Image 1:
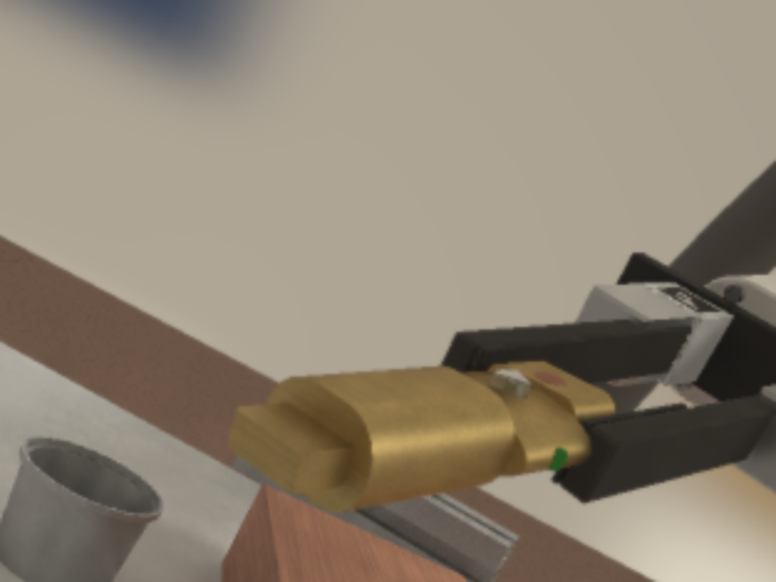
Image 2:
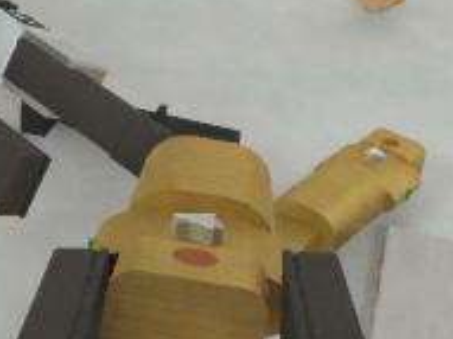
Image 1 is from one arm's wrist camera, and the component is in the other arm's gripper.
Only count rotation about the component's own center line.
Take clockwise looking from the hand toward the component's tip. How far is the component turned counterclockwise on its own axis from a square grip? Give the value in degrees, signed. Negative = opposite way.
-8
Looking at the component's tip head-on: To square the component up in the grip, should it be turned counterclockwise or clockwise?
Clockwise
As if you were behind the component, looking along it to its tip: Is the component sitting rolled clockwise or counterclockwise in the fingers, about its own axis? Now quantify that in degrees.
8° clockwise
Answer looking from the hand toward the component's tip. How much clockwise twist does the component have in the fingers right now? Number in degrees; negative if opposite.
8
